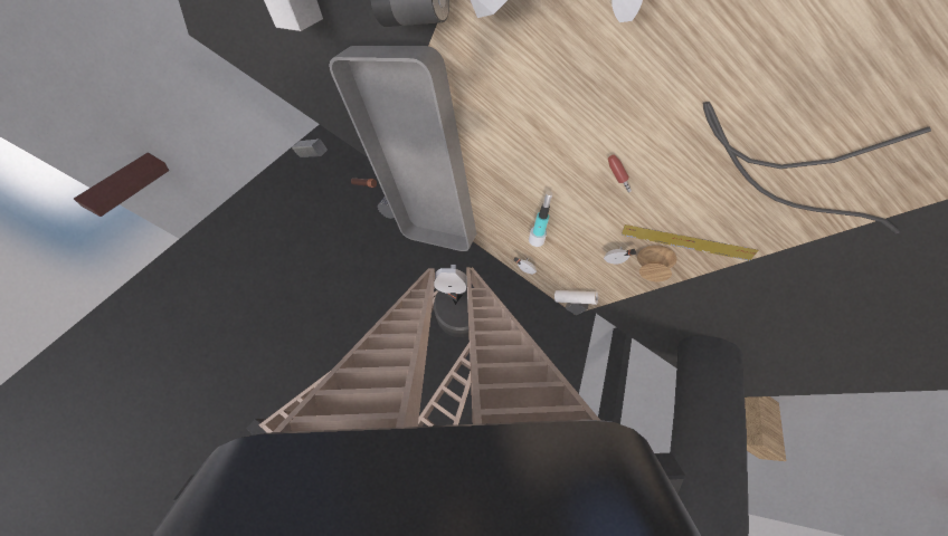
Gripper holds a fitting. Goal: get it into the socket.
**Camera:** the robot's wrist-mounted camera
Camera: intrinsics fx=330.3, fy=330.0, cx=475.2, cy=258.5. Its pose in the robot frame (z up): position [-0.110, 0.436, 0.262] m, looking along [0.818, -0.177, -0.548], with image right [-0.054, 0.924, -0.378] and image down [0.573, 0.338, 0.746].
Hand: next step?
Twist the fitting 30° clockwise, as seen from its back end. Move the fitting 1.0 mm right and 0.8 mm closer to the camera. Then push it straight in.

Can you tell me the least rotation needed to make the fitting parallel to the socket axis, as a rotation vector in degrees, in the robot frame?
[0, 0, -2]

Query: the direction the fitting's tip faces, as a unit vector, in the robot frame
[0.99, 0.04, -0.13]

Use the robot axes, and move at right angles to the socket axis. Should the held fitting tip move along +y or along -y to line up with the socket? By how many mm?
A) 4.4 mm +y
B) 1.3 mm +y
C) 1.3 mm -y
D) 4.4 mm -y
B

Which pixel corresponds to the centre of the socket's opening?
(456, 297)

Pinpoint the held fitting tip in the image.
(454, 296)

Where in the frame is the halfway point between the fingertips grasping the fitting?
(450, 274)

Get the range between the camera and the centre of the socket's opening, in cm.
19.3 cm

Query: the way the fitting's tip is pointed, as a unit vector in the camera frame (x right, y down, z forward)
[0.03, 0.48, 0.87]

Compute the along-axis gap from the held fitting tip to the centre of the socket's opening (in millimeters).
0.3

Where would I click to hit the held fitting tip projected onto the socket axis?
(456, 297)

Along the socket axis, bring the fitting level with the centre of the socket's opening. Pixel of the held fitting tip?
(454, 296)
